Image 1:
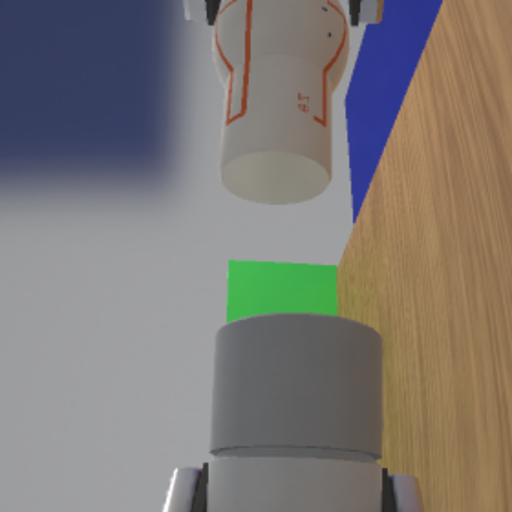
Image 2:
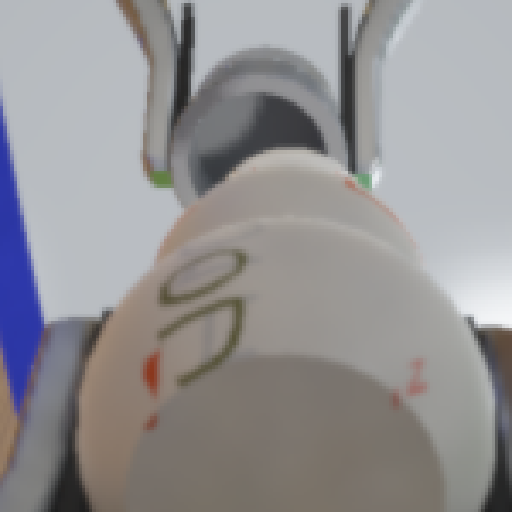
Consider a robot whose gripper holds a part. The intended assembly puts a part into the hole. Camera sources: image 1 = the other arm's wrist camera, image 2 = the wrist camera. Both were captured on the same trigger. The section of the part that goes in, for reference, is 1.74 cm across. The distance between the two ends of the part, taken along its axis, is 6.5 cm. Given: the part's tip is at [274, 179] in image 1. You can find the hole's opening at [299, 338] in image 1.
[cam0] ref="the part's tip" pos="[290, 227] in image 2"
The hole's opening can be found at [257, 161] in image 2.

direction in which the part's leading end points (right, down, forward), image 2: [0.02, -0.26, 0.97]
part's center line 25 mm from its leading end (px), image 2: [289, 295]

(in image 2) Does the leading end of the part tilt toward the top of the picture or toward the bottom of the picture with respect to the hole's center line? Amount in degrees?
0.0°

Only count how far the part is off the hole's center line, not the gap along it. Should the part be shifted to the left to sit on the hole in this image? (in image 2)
Yes

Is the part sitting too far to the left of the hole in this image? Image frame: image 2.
No
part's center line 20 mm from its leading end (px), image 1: [279, 79]
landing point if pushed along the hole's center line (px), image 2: [291, 179]
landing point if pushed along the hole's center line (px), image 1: [268, 341]

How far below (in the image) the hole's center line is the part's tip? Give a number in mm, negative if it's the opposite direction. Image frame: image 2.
2.3

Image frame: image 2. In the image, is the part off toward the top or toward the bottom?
Bottom
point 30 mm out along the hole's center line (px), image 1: [303, 151]

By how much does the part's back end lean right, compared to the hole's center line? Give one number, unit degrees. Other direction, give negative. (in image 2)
0.0
